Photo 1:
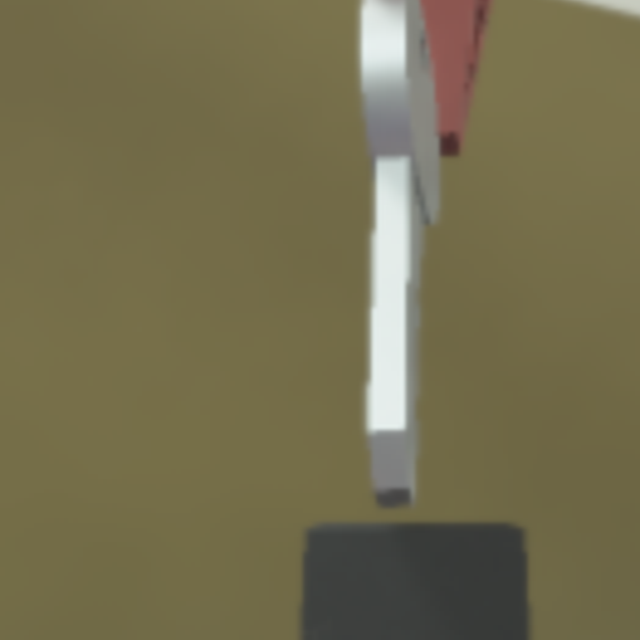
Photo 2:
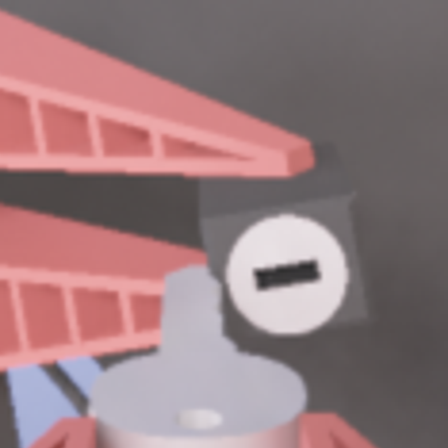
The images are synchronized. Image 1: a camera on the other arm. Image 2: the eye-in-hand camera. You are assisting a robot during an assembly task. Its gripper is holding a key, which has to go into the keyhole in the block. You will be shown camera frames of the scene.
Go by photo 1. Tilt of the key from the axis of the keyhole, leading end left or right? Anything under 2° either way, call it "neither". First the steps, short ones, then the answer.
Leading end at (394, 498)
30 mm back along its center line: (400, 164)
If it were straight, that would be at (397, 166)
The difference has a component of 3.8 px right
At about 12.68 px/mm, that's 3.8 / 12.68 = 0.3 mm
Its rear end leans asin(0.3 / 30) = 1° that way, so its leading end points left
Answer: neither
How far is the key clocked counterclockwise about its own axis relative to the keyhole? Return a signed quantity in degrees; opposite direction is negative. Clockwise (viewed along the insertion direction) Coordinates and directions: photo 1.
-9
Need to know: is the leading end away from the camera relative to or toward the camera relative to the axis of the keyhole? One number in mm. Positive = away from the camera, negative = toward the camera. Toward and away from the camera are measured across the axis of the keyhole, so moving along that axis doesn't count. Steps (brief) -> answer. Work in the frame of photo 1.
Photo 1: leading end at (394, 498), keyhole at (417, 581)
Photo 2: leading end at (198, 277), keyhole at (287, 275)
Let g be the gap along the axis, d the offset away from photo 1's camera, and s the offset to the right in photo 1
s ≈ -1.6 mm
In photo 1 it looks 5.4 mm out along the axis: 0.87 g - 0.5 d = 5.4
In photo 2 it looks -9.9 mm across the axis (right is positive): 1.0 d - 0.02 s = -9.9
Solving: g = 0.5 mm, d = -9.9 mm
Answer: -9.9
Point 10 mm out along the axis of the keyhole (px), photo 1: (416, 460)
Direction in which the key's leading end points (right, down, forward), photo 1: [-0.01, 0.70, -0.71]
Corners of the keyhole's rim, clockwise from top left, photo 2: (252, 268), (318, 258), (322, 281), (256, 292)
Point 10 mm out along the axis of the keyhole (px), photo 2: (293, 304)
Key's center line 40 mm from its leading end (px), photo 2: (197, 427)
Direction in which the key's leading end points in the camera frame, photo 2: [0.03, -0.03, 1.00]
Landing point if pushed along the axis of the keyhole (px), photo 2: (197, 275)
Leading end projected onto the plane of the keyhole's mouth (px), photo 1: (394, 505)
